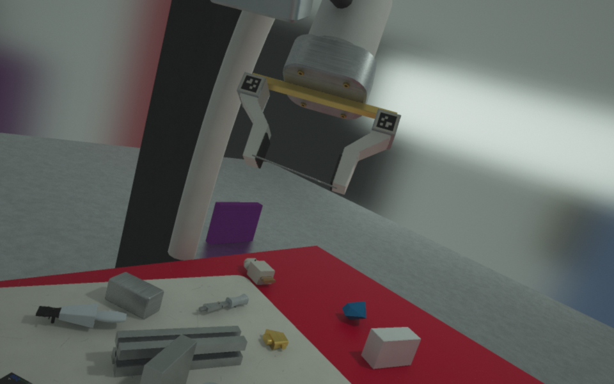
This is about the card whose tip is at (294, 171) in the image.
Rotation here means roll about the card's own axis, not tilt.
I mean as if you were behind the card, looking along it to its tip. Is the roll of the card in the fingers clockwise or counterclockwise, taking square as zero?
Counterclockwise
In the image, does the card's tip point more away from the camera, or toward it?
Toward
